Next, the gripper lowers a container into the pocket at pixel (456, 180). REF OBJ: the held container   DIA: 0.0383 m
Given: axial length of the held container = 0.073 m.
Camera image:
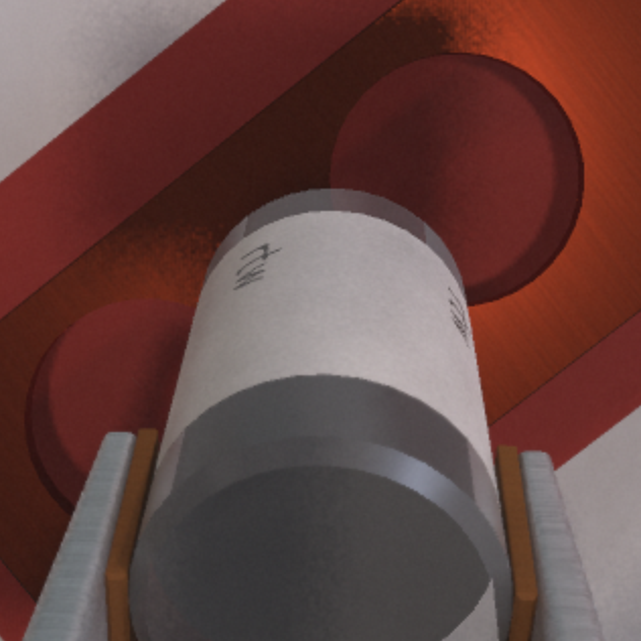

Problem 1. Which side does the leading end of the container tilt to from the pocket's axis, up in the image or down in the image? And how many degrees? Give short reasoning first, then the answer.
Leading end at (333, 307)
50 mm back along its center line: (324, 492)
If it were straight, that would be at (332, 360)
The difference has a component of 135.9 px down in the image
At about 8.84 px/mm, that's 135.9 / 8.84 = 15.4 mm
Its rear end leans asin(15.4 / 50) = 18° that way, so its leading end points up in the image
Answer: Up, 18 degrees

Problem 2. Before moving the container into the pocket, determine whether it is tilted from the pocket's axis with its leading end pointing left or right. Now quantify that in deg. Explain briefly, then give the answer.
Leading end at (333, 307)
50 mm back along its center line: (324, 492)
If it were straight, that would be at (332, 360)
The difference has a component of 7.8 px left
At about 8.97 px/mm, that's 7.8 / 8.97 = 0.9 mm
Its rear end leans asin(0.9 / 50) = 1° that way, so its leading end points right
Answer: Right, 1 degree

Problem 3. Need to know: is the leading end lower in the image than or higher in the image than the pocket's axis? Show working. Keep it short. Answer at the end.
Leading end at (333, 307), pocket at (456, 180)
Gap along the axis ≈ 32.5 mm
Pushed straight in, it lands at (333, 285)
Its miss has a component of 104.9 px down in the image
Scale that way ≈ 5.98 px/mm
Offset = 104.9 / 5.98 = 17.5 mm
Answer: Lower
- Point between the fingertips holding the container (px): (325, 478)
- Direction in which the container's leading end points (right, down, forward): [0.03, -0.39, 0.92]
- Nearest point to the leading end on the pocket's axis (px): (476, 186)
